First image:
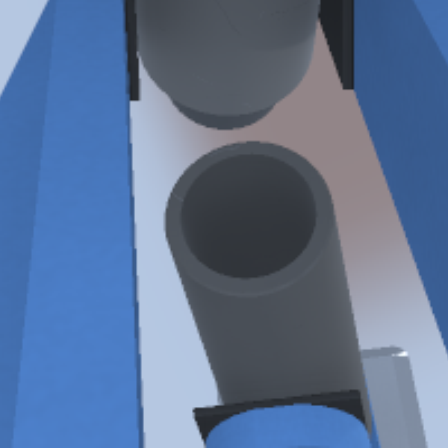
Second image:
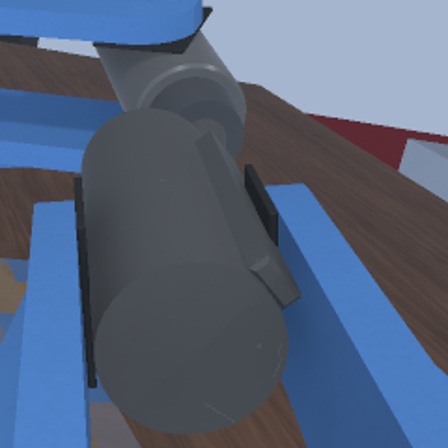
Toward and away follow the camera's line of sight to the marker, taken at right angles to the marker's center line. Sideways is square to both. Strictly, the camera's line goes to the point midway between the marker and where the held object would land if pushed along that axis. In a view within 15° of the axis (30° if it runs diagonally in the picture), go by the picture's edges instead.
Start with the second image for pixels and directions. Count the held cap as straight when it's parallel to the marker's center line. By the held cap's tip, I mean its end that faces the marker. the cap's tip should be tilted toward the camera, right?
yes
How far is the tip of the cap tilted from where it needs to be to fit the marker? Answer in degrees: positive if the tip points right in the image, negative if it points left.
+3°
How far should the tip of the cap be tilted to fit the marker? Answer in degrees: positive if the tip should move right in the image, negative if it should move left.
-3°
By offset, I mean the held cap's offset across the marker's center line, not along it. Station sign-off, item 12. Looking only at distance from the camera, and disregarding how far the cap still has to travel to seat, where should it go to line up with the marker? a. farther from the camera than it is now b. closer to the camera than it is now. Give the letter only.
a
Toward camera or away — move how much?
6 mm away from the camera.
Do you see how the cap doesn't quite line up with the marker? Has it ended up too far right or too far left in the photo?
It's ended up too far left.
